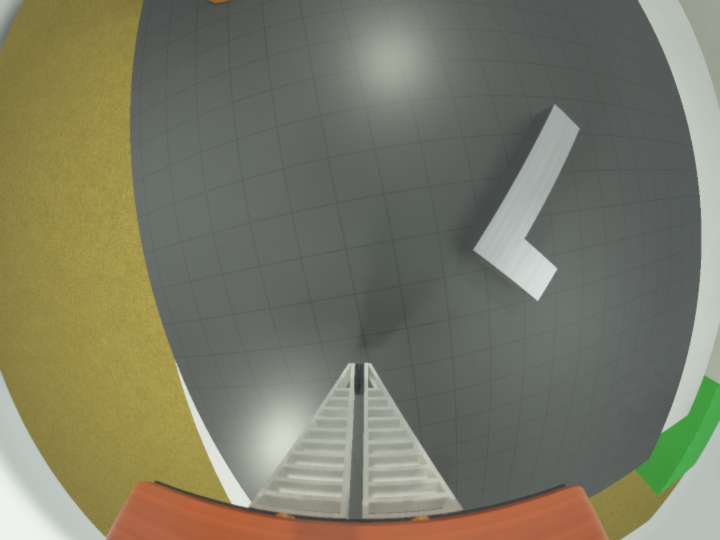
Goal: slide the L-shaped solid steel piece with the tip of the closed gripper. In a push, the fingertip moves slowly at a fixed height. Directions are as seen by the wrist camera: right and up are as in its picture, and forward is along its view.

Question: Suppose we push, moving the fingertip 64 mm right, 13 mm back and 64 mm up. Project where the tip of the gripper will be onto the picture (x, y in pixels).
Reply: (498, 235)

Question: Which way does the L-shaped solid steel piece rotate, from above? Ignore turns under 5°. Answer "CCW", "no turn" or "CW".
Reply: no turn
